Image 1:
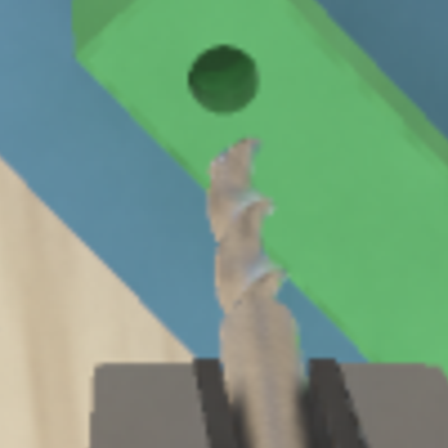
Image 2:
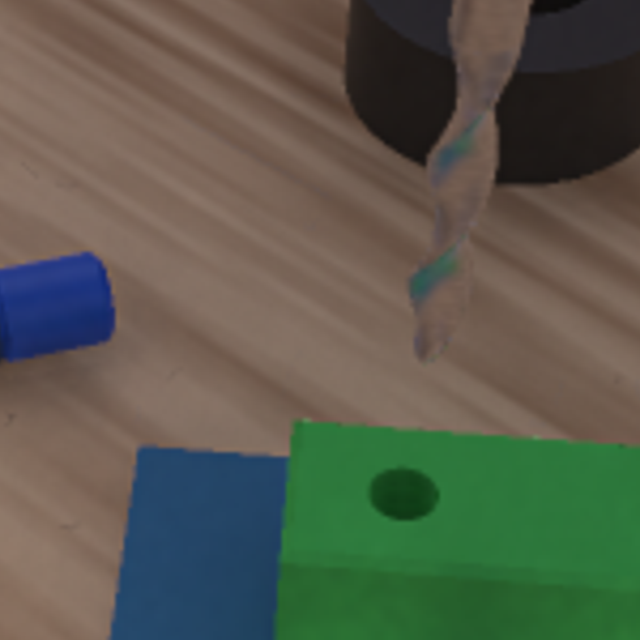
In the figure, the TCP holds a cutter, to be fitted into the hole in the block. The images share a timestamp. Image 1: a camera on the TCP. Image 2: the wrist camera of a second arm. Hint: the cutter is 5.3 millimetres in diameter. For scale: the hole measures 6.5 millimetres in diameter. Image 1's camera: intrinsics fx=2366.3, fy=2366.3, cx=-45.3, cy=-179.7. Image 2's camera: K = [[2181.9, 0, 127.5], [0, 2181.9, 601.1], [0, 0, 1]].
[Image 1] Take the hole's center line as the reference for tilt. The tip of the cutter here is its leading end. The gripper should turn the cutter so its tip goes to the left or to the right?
So the tip goes to the left.
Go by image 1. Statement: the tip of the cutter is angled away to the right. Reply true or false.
true
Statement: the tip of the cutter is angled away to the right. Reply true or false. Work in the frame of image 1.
true
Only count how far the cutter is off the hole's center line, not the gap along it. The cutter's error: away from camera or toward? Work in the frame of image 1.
Away from the camera.
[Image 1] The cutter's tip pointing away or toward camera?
toward
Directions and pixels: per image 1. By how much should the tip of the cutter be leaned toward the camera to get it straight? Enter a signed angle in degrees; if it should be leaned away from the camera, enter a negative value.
-3°
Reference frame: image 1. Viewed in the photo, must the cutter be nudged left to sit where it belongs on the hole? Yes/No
No
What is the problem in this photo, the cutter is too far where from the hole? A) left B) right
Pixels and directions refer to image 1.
A
